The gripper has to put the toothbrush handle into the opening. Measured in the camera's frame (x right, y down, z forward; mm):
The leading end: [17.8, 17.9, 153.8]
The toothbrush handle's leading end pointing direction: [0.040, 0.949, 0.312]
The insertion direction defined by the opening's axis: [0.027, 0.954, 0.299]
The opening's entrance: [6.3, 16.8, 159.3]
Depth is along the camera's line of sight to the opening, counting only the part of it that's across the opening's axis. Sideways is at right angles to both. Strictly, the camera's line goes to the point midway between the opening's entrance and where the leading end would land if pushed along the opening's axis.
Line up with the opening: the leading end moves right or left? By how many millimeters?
left, 11.9 mm
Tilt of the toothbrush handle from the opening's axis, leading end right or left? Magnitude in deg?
right, 1°
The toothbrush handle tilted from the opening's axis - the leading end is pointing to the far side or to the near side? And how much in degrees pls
far side, 1°
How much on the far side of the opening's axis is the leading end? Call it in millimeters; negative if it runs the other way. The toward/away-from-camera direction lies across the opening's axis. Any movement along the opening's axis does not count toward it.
-4.8
